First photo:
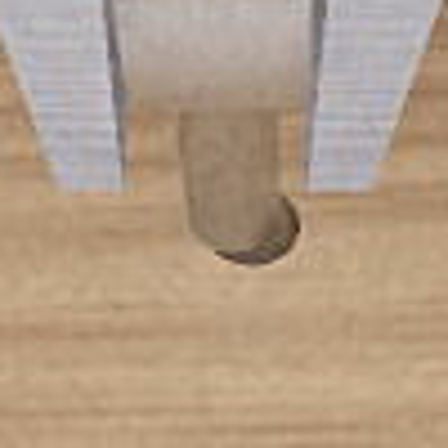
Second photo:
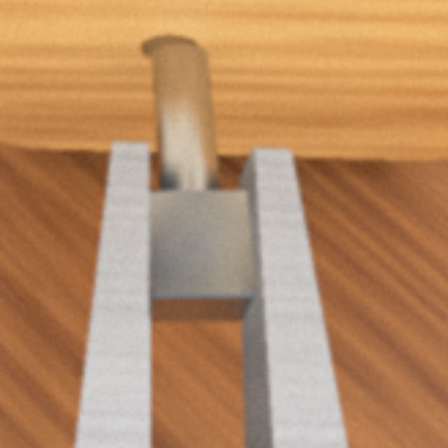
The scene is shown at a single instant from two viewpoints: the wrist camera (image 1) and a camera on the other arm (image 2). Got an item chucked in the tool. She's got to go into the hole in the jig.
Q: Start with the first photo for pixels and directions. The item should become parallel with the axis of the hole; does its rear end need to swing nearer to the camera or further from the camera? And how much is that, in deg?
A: 1° nearer

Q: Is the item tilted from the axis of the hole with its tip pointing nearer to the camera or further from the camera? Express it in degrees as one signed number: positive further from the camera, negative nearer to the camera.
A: -1

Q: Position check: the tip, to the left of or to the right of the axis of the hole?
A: left

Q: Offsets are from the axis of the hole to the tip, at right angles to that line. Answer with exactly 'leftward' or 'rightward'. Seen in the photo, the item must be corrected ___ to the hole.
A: rightward
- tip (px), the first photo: (233, 212)
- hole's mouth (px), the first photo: (251, 224)
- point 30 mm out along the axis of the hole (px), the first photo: (259, 22)
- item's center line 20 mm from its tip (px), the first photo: (223, 82)
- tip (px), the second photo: (179, 56)
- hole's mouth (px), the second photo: (169, 48)
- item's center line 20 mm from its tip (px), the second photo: (188, 174)
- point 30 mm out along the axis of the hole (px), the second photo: (171, 228)
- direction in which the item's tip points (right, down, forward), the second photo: [0.00, -0.86, 0.50]
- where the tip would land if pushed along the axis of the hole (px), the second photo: (179, 50)
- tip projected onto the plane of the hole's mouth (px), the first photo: (233, 218)

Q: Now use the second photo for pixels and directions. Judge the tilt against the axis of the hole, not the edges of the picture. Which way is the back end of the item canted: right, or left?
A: It's canted right.

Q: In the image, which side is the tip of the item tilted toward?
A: Left

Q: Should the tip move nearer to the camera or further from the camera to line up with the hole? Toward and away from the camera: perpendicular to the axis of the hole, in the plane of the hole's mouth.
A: nearer

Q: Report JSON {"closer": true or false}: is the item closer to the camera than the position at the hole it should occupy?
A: {"closer": false}
